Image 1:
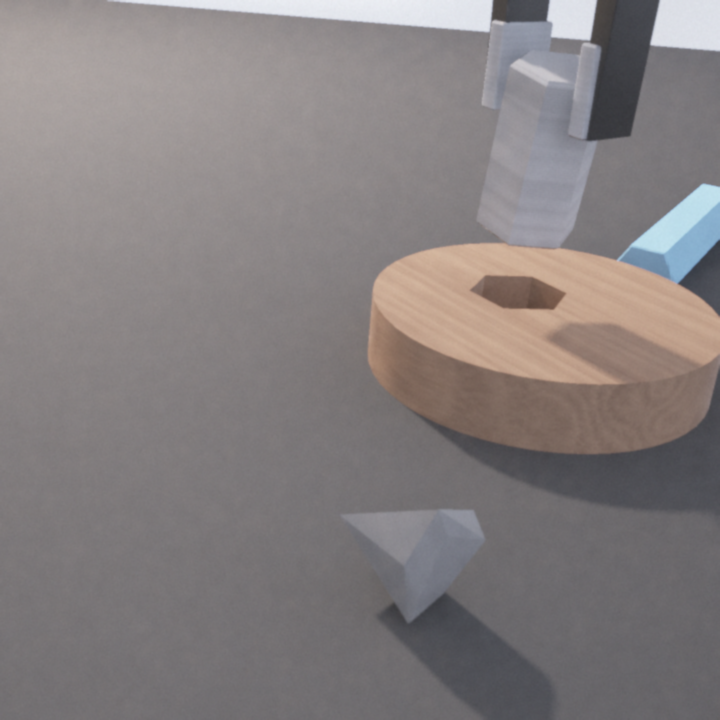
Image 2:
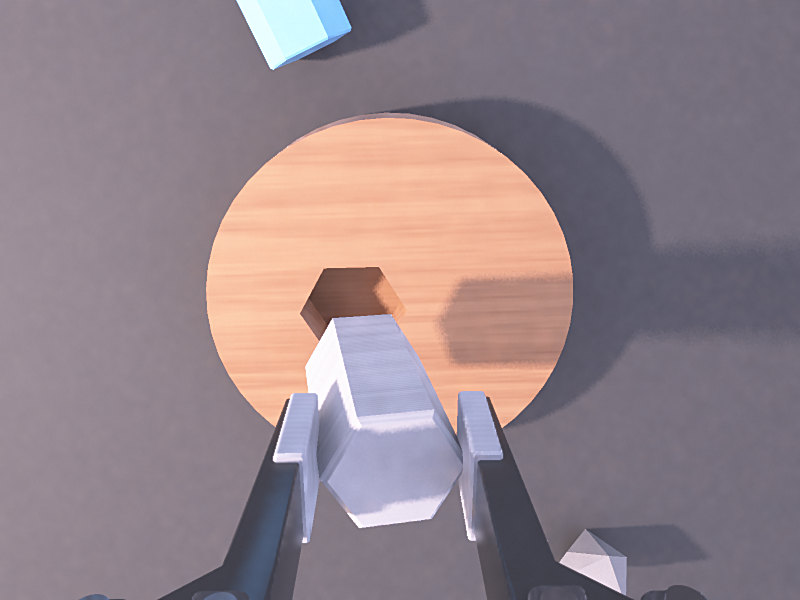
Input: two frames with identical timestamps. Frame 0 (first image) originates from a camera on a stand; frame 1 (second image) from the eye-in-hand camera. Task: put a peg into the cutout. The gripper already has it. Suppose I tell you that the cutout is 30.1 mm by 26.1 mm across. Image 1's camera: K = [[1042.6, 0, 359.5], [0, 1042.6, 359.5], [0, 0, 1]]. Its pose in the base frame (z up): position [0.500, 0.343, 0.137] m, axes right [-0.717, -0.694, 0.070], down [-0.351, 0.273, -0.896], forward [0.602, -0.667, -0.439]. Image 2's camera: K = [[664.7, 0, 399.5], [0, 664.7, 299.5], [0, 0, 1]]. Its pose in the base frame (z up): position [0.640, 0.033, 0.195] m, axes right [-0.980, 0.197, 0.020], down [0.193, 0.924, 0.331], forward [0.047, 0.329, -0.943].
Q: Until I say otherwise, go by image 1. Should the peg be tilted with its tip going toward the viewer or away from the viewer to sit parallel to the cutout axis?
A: Toward
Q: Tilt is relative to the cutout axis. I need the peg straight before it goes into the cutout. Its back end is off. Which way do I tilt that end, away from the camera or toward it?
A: Away from the camera.
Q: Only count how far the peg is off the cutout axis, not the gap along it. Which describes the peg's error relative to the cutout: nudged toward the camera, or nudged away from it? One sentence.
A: It's nudged toward the camera.
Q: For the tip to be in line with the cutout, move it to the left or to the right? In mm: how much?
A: Right, 1 mm
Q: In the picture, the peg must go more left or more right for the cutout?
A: More right
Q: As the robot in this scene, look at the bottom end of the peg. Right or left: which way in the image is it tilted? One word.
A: left
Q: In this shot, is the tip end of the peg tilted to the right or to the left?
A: It's tilted to the left.
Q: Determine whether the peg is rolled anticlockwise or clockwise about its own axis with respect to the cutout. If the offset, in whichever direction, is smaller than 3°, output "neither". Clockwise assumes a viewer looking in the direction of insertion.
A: neither
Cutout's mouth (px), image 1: (518, 291)
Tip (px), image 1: (523, 228)
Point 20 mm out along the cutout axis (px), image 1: (527, 228)
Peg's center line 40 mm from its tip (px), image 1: (556, 95)
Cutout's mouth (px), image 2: (353, 312)
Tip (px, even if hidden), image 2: (362, 359)
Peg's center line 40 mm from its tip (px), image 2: (389, 450)
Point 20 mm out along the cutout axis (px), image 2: (349, 339)
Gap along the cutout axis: 22 mm
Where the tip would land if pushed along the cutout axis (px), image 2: (364, 327)
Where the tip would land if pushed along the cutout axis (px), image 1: (513, 298)
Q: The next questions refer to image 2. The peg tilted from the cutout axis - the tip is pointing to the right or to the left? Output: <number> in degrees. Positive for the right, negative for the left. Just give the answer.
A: -9.8
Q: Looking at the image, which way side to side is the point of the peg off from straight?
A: Left
